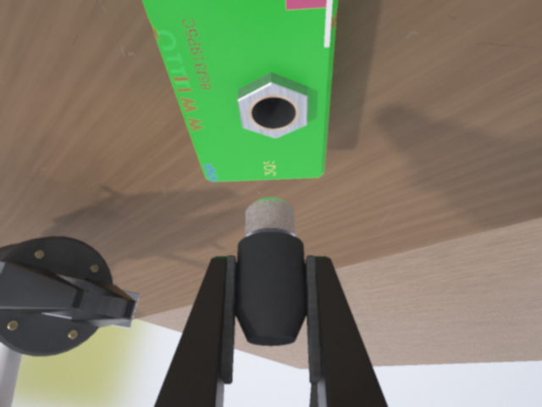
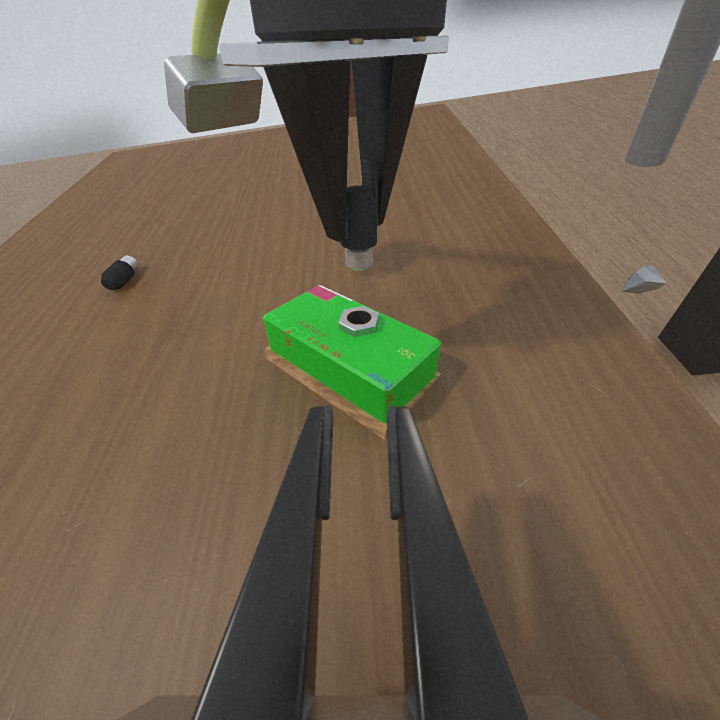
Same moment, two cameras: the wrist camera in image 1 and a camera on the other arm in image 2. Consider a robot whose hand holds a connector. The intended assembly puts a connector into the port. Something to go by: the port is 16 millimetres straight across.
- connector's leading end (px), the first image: (270, 206)
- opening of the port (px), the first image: (273, 113)
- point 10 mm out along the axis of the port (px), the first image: (273, 135)
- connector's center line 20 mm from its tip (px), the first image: (270, 265)
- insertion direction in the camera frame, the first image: [0.00, -0.85, 0.52]
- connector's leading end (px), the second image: (359, 266)
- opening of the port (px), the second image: (359, 317)
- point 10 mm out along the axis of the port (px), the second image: (358, 304)
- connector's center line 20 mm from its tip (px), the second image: (358, 231)
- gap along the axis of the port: 37.2 mm
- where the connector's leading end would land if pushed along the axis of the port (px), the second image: (360, 319)
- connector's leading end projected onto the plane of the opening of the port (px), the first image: (270, 118)

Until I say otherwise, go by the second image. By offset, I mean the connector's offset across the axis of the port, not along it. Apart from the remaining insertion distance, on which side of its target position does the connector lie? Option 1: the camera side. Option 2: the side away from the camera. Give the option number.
1

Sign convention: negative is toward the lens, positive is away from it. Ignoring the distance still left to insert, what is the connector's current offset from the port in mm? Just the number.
-2.7
